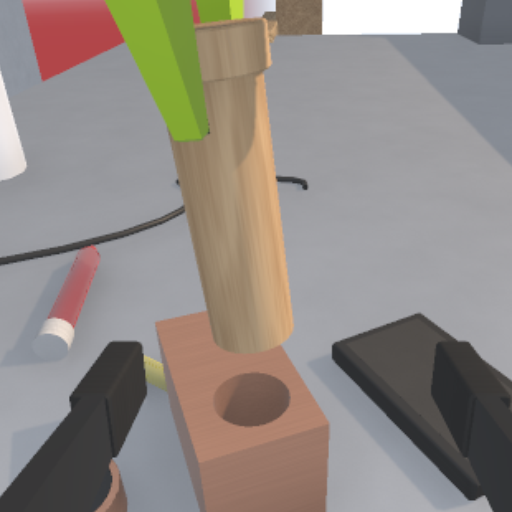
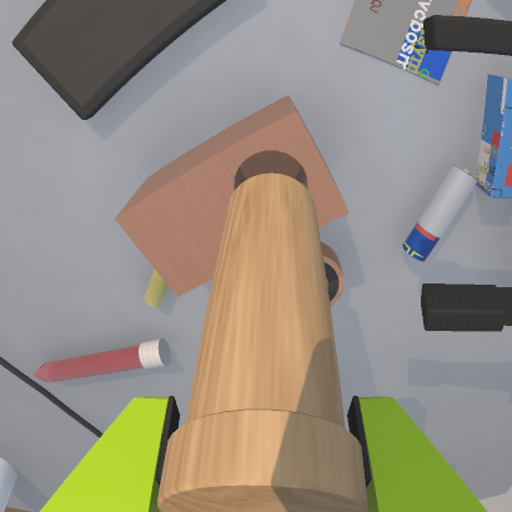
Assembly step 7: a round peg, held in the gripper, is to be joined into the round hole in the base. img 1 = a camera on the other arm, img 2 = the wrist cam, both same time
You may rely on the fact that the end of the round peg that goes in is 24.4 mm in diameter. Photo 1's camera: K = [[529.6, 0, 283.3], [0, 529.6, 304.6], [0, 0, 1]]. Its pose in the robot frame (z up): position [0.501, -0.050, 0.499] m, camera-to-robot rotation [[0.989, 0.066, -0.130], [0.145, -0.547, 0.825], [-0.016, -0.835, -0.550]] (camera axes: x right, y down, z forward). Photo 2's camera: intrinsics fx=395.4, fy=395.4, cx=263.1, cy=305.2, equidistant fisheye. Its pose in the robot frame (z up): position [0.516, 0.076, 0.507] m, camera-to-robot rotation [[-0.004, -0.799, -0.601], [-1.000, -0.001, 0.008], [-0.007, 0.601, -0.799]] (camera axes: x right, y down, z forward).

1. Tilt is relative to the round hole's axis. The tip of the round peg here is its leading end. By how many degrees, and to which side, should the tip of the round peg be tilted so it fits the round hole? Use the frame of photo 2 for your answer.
1.5° to the left
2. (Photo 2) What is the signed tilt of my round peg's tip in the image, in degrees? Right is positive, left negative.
1.5°
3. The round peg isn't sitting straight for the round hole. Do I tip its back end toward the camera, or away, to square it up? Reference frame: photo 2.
Toward
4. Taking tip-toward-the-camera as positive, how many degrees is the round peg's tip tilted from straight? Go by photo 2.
5.6 degrees
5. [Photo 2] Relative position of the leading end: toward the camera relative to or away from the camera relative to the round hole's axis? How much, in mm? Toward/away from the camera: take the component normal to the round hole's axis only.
1.9 mm toward
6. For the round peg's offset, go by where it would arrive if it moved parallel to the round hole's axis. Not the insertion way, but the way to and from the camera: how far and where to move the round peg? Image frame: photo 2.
1.9 mm farther from the camera
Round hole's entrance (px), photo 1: (251, 398)
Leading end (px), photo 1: (253, 329)
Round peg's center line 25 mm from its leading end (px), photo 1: (240, 253)
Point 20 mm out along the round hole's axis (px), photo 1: (248, 350)
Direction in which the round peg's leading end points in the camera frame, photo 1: [0.11, 0.85, 0.52]
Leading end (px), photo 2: (271, 213)
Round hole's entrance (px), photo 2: (270, 185)
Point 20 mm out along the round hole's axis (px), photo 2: (271, 208)
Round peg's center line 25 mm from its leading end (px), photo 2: (270, 267)
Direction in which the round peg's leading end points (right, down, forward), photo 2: [0.03, -0.68, 0.74]
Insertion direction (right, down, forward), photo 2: [0.01, -0.60, 0.80]
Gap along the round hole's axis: 28.0 mm
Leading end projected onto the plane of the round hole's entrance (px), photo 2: (270, 180)
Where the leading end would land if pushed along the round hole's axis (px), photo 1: (257, 398)
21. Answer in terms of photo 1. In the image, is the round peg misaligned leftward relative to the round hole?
No
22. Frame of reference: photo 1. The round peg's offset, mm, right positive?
1.8 mm
